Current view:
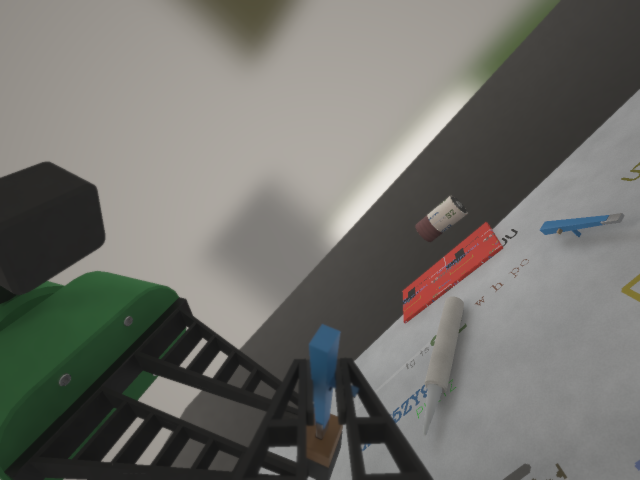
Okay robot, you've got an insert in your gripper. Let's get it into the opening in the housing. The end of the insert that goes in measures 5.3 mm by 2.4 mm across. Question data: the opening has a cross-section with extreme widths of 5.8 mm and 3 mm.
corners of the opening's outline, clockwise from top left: x=320, y=421, x=328, y=424, x=322, y=440, x=314, y=437
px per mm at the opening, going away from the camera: 2.9
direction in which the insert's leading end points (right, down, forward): [-0.01, 0.80, 0.59]
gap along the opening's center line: 2.0 mm
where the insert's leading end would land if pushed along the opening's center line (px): x=322, y=434
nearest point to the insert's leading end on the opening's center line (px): x=321, y=427

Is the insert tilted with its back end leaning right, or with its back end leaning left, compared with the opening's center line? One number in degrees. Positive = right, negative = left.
0

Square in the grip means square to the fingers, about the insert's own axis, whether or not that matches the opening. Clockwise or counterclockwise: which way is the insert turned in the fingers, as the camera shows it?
clockwise

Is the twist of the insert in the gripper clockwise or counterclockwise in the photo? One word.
clockwise

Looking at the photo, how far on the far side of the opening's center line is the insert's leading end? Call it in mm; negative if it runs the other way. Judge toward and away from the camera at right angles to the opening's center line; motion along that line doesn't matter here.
-1.1

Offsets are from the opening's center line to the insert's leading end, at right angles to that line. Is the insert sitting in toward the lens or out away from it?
in
